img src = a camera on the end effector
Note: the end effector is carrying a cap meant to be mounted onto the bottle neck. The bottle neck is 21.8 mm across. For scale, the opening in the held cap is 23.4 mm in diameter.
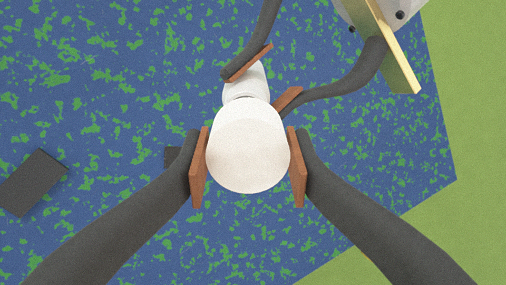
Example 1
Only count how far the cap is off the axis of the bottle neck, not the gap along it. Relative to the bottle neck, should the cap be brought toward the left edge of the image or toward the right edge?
It should be brought toward the left edge.
